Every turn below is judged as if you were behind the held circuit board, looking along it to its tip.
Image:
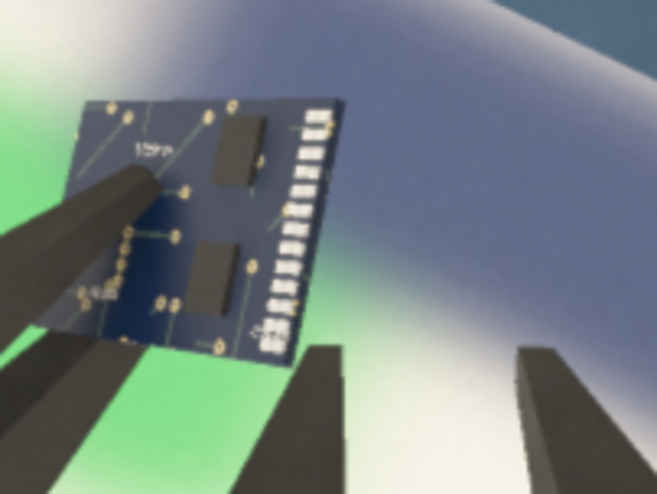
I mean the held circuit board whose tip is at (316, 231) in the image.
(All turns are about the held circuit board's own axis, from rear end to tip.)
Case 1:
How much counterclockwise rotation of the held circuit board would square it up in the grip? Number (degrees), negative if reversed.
+23
